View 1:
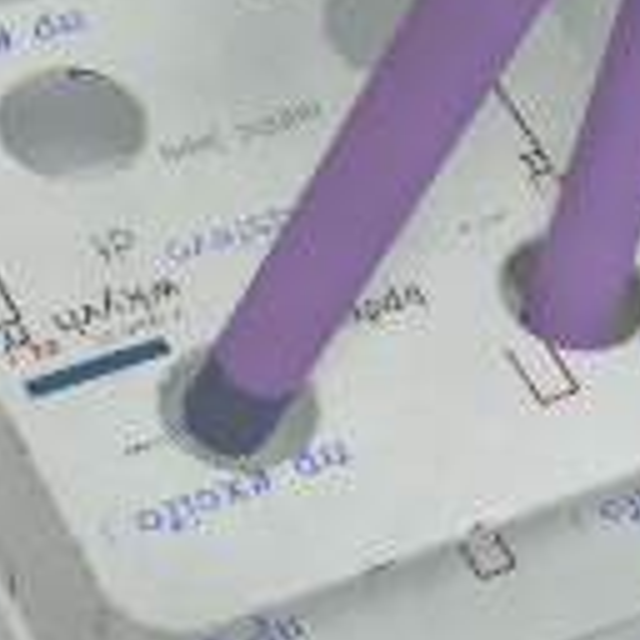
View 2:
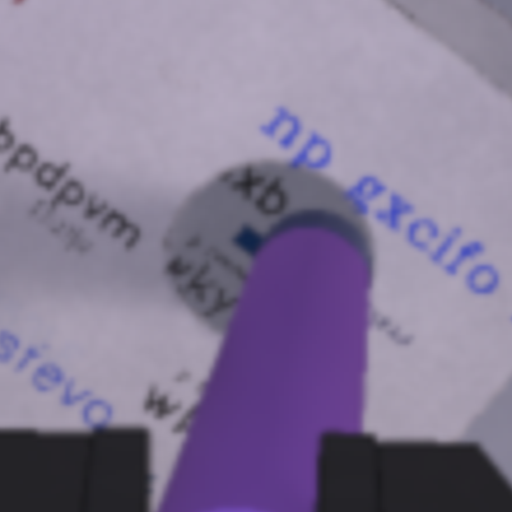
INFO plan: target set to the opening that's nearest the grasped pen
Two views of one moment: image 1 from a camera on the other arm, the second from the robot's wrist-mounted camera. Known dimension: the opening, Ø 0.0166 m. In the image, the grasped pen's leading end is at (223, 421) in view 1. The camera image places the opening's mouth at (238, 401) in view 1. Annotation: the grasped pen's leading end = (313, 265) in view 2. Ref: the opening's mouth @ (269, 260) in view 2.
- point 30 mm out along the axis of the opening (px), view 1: (276, 219)
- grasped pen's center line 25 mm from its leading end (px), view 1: (305, 286)
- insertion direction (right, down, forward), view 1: [-0.10, 0.57, 0.82]
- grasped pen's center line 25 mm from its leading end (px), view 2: (302, 315)
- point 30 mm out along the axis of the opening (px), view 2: (269, 402)
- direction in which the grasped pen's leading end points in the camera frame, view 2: [0.06, -0.12, 0.99]
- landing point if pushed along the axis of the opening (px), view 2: (313, 261)
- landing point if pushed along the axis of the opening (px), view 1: (222, 426)

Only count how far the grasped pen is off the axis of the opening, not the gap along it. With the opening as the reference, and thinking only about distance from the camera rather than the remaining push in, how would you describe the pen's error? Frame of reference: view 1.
Closer to the camera than the target

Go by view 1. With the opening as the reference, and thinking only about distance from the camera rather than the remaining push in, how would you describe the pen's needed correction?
Further from the camera

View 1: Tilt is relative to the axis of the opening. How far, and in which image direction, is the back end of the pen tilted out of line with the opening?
12° to the right

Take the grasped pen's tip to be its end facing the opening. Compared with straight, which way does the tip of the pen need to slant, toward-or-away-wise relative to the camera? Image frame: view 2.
Toward the camera

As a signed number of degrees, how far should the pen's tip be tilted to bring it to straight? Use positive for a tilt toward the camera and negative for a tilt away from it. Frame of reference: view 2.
+12°
